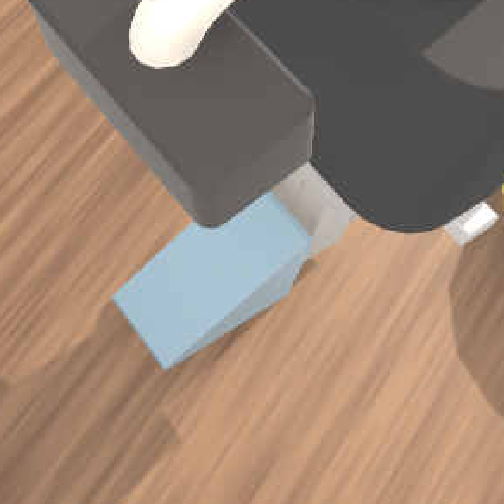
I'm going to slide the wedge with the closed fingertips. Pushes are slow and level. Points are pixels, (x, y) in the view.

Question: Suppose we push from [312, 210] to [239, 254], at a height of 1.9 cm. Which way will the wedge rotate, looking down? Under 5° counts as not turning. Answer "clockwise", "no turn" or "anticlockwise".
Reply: no turn
